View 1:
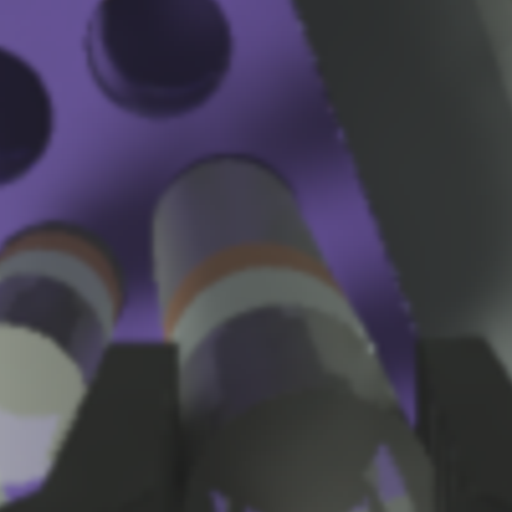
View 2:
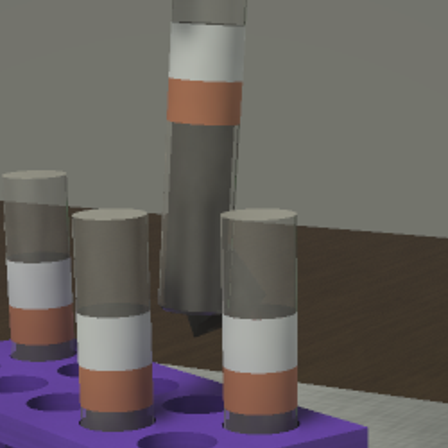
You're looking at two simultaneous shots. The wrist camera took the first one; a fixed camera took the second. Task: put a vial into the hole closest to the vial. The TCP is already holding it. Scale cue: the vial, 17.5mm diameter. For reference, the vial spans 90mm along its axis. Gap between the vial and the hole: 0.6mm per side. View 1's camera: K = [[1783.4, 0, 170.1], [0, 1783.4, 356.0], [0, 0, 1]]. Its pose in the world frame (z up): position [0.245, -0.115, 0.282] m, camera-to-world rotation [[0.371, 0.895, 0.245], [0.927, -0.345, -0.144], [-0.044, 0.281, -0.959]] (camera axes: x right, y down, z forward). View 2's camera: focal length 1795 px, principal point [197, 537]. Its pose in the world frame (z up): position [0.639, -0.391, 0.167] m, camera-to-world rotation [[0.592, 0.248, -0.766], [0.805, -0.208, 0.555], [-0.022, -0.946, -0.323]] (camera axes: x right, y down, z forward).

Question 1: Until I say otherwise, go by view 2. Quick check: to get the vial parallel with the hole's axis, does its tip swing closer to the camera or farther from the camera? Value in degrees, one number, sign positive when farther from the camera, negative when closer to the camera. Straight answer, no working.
1

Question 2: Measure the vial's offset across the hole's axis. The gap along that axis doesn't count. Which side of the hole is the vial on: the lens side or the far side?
the far side

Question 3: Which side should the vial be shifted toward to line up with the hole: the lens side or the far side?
the lens side

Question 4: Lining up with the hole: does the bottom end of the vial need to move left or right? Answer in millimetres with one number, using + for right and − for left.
1.0

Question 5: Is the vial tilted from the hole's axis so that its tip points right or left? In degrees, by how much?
left, 4°

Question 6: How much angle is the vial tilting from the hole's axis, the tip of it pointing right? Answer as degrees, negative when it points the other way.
-4
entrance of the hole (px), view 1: [229, 223]
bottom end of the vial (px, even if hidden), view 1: [226, 232]
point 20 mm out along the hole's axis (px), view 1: [227, 258]
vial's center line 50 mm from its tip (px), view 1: [262, 349]
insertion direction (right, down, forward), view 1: [0.04, -0.28, 0.96]
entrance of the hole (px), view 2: [199, 404]
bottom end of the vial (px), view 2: [193, 309]
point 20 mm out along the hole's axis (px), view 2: [197, 325]
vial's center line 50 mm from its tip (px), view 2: [204, 101]
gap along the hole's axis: 23.2 mm
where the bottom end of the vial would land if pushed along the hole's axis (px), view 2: [195, 400]
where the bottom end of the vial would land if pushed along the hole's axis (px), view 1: [229, 193]

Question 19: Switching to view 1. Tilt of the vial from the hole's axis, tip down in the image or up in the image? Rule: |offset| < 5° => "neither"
neither
